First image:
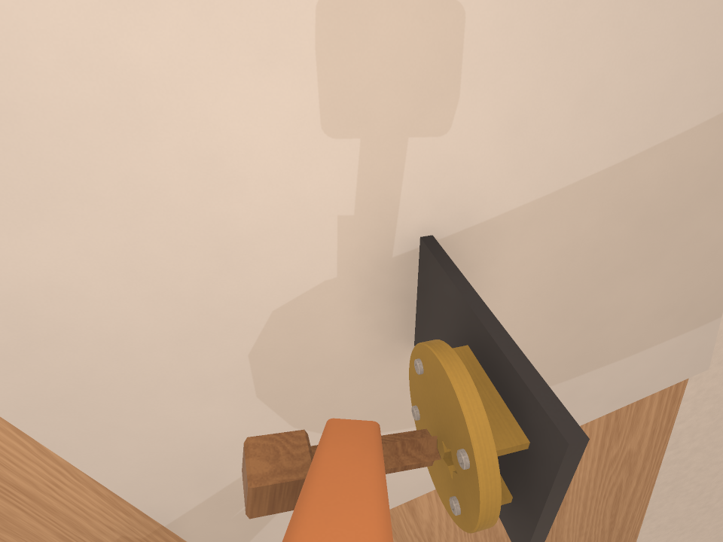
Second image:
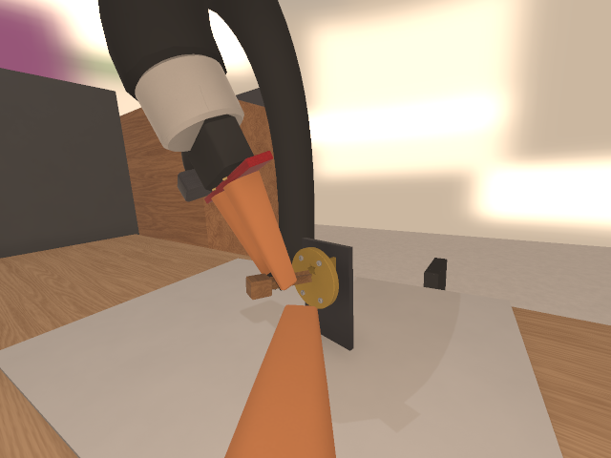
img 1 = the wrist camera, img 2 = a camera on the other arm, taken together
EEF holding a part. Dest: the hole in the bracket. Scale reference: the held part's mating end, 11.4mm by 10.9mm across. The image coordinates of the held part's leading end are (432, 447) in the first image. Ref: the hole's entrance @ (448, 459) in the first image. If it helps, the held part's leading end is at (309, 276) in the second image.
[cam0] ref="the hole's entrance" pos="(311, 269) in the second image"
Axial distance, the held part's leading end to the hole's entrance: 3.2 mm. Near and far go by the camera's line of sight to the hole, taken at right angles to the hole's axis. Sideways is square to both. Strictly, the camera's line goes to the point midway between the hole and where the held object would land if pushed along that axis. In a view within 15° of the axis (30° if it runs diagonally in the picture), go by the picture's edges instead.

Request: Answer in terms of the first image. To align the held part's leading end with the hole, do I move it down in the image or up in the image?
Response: down

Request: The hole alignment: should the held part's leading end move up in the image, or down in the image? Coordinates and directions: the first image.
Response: down

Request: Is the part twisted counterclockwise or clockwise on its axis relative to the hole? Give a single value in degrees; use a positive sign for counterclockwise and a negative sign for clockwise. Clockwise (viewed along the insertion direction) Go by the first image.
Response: -2

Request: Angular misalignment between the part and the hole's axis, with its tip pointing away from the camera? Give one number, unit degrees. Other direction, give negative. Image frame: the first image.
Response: 12

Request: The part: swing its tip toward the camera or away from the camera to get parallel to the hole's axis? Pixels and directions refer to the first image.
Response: toward
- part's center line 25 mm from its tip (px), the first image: (360, 459)
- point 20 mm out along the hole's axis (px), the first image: (388, 475)
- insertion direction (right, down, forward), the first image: [0.97, -0.16, 0.18]
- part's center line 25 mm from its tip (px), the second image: (285, 281)
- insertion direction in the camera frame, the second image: [0.74, -0.16, 0.65]
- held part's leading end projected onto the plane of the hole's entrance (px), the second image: (312, 275)
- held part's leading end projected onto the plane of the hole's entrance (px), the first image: (441, 444)

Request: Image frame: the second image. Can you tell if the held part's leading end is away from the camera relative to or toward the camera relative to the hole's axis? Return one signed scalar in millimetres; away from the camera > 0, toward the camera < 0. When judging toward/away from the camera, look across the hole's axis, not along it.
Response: 2.4

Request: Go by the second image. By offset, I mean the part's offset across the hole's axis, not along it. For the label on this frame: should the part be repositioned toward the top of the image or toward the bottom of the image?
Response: Top
